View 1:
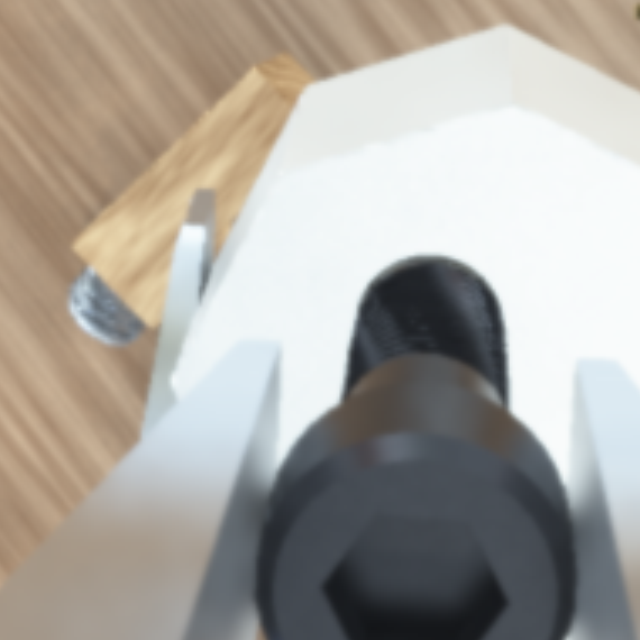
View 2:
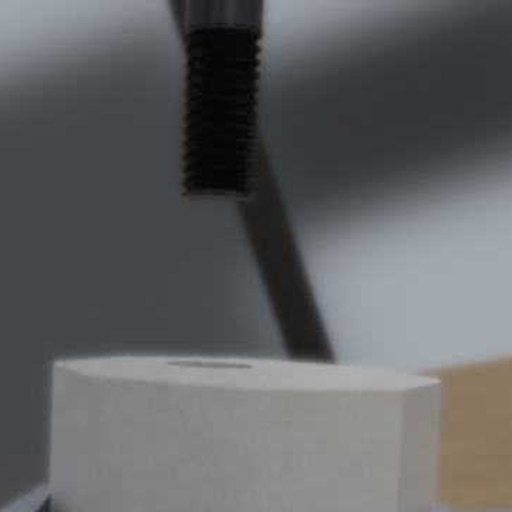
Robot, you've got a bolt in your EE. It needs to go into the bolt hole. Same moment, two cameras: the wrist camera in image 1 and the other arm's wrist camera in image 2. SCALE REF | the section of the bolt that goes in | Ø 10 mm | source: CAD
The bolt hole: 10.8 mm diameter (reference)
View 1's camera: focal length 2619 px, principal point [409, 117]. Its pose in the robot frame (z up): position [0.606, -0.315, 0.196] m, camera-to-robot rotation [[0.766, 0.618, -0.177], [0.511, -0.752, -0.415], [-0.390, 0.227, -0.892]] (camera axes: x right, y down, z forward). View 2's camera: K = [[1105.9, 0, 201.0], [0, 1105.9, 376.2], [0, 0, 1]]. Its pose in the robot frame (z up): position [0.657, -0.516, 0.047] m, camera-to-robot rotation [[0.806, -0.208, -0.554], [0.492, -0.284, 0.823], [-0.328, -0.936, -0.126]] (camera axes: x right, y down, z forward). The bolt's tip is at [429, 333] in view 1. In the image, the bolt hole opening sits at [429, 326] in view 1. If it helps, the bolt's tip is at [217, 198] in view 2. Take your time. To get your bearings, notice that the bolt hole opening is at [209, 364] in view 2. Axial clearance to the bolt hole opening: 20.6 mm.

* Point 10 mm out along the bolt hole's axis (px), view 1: [426, 368]
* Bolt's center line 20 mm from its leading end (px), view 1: [423, 436]
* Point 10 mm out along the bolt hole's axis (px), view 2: [213, 282]
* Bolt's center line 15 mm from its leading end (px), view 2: [222, 76]
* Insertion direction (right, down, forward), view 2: [-0.04, 1.00, 0.08]
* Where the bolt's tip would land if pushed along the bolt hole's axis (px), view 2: [210, 361]
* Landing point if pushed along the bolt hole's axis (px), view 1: [433, 250]
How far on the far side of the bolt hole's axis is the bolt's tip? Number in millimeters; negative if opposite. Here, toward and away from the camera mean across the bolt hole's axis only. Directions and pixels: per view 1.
-5.7
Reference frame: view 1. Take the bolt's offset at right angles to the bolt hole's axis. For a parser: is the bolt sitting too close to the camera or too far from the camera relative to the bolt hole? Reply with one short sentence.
It is too close to the camera.
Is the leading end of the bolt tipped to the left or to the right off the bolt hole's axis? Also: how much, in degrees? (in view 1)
0°
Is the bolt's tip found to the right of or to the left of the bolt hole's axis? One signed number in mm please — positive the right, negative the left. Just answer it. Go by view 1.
0.0
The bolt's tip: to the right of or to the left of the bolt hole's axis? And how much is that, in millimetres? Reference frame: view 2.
0.0 mm
